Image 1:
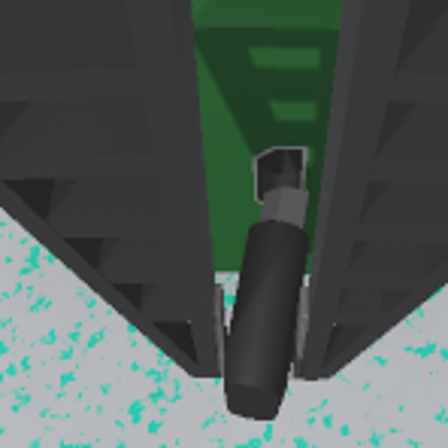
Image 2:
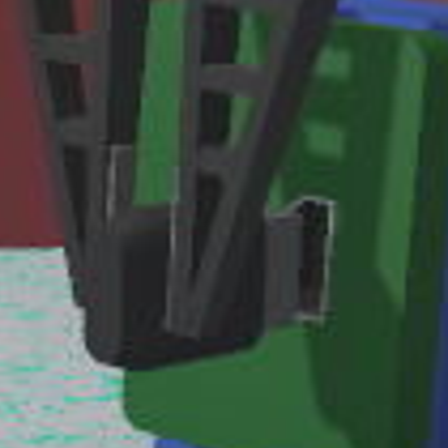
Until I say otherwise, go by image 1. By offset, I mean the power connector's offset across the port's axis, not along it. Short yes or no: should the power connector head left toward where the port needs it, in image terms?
Yes
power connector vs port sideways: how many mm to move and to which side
1.1 mm, left
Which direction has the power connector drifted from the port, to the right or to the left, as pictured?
It has drifted to the right.
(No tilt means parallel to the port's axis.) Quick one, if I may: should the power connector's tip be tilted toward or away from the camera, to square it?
Away
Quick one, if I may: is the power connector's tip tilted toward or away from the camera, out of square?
Toward
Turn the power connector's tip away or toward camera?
away
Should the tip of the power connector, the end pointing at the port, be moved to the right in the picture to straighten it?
No
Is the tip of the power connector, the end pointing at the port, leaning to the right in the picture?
Yes
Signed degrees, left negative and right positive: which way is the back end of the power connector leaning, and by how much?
-9°
